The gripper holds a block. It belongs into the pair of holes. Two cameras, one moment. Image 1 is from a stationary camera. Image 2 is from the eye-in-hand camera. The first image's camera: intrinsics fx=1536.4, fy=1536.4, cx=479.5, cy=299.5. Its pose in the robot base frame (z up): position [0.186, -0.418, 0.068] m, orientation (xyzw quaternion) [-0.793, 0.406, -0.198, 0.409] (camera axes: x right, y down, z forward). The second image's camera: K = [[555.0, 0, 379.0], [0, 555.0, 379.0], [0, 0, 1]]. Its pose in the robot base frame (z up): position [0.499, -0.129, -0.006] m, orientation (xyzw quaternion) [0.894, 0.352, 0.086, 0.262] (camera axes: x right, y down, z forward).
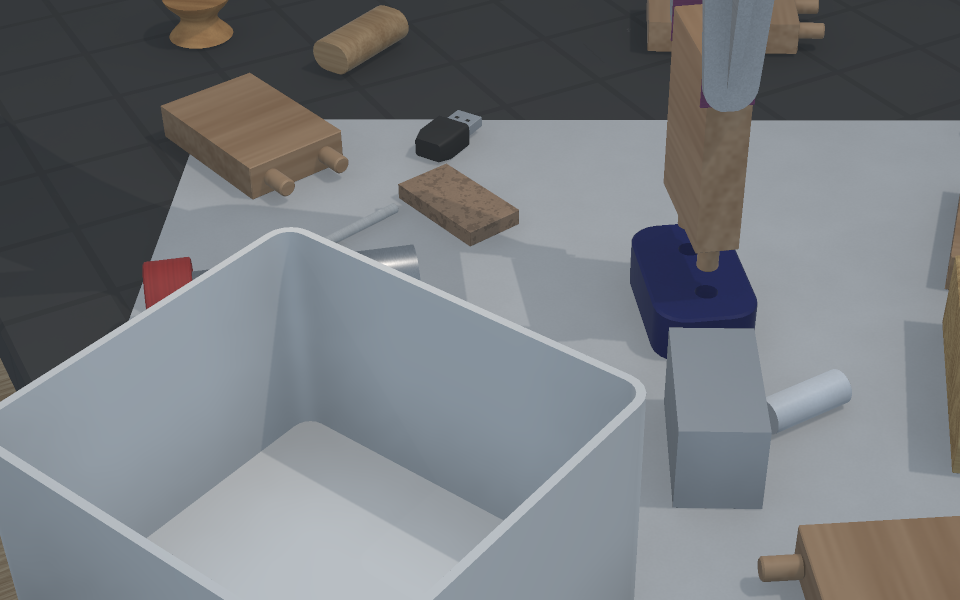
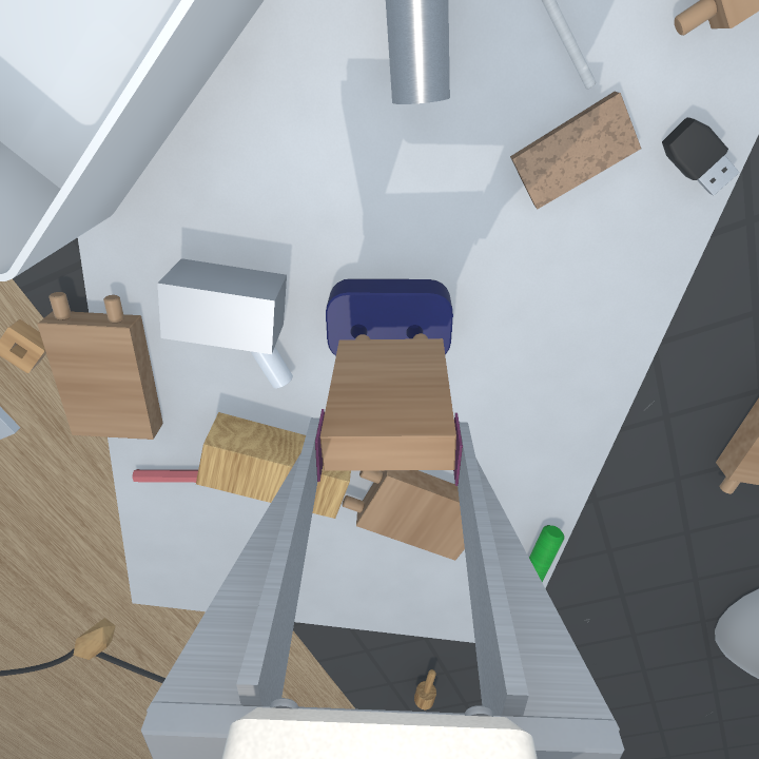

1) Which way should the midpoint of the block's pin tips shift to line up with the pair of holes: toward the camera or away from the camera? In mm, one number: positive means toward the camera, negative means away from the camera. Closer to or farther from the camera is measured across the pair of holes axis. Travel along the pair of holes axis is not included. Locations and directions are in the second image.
0
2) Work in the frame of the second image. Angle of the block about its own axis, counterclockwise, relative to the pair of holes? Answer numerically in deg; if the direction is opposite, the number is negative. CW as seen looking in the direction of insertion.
+2
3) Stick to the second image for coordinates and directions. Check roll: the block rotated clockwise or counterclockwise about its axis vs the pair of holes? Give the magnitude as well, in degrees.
2 degrees counterclockwise
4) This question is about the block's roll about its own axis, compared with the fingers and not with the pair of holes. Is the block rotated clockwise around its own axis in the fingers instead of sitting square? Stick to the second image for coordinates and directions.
no
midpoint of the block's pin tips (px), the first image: (697,245)
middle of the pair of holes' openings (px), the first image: (697,270)
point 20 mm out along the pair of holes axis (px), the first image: (701,221)
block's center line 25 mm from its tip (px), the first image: (702,183)
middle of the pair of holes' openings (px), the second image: (386,332)
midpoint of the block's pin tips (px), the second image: (391,340)
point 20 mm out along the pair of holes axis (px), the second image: (385,353)
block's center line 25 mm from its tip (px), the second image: (390,369)
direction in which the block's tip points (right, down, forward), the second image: [0.03, -0.53, 0.85]
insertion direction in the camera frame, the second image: [0.03, -0.53, 0.85]
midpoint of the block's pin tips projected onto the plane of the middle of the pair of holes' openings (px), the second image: (391,331)
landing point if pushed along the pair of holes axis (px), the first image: (695,266)
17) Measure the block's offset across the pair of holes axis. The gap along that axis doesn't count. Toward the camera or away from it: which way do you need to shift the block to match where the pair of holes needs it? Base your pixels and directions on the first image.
Toward
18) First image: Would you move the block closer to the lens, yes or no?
Yes
